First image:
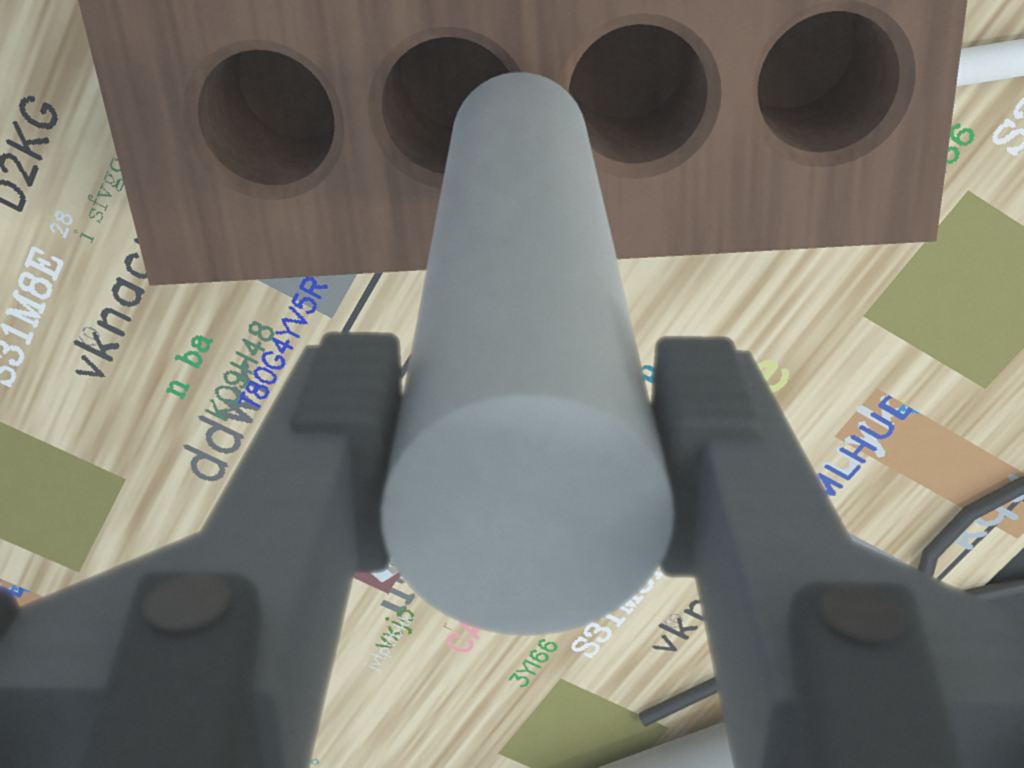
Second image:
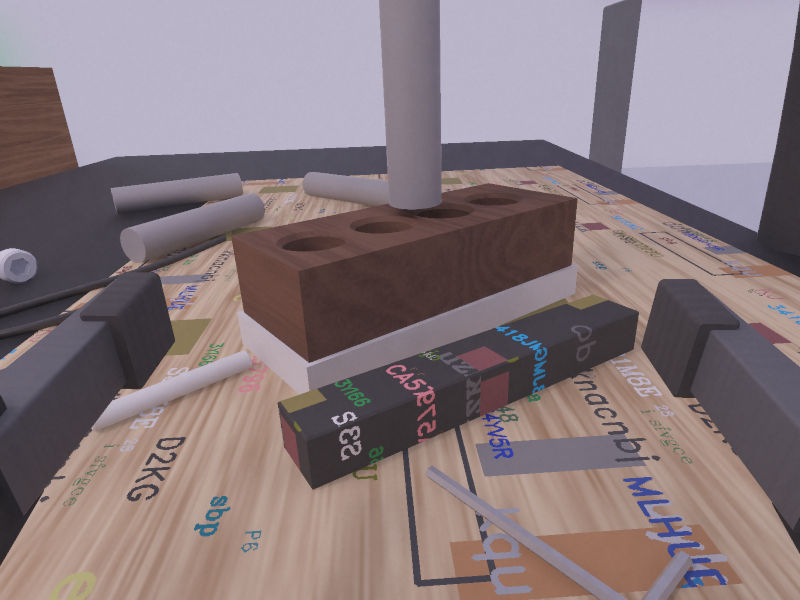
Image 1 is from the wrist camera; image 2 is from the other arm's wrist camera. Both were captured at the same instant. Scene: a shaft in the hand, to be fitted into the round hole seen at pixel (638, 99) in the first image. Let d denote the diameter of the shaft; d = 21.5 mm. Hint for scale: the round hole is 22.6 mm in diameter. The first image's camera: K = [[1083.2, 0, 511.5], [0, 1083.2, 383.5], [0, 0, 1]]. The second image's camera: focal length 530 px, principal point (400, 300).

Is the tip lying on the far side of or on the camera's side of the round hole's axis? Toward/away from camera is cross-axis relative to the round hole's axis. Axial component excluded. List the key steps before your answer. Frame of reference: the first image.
The first image: tip at (519, 140), round hole at (638, 99)
The second image: tip at (415, 202), round hole at (383, 224)
Let g be the gap along the axis, d the offset away from the first image's camera, and s the offset to the right in the first image
s ≈ -19.7 mm
In the first image it looks -0.4 mm out along the axis: 0.26 g + 0.94 d + 0.2 s = -0.4
In the second image it looks 8.1 mm out along the axis: 0.97 g + 0.19 d - 0.16 s = 8.1
Solving: g = 4.6 mm, d = 2.5 mm
So: far side

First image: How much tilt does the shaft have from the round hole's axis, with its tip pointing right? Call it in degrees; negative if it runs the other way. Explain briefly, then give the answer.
Tip at (519, 140)
50 mm back along its center line: (521, 253)
If it were straight, that would be at (514, 261)
The difference has a component of 8.8 px right
At about 8.37 px/mm, that's 8.8 / 8.37 = 1.1 mm
Its tail end leans asin(1.1 / 50) = 1° that way, so its tip points left
So: -1

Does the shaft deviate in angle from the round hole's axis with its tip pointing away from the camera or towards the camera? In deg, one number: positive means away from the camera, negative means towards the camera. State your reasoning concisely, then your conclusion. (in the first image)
If it were straight, the shaft would be seen about 16° from end-on
It's seen about 15° from end-on
Its tail end leans 16 - 15 = 1° towards the camera, so its tip points away from the camera
So: 1

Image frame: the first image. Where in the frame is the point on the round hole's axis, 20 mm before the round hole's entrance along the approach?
(650, 134)

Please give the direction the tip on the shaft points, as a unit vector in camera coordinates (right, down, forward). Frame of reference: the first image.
[0.00, -0.47, 0.88]

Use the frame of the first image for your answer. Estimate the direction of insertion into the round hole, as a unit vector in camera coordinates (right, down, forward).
[0.02, -0.49, 0.87]

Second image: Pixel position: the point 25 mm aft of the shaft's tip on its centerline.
(413, 139)

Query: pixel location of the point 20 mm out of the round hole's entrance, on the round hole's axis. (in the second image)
(380, 171)

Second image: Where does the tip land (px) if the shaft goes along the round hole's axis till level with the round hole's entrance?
(415, 213)

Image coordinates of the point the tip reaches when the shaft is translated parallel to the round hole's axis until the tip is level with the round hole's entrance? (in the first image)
(519, 132)
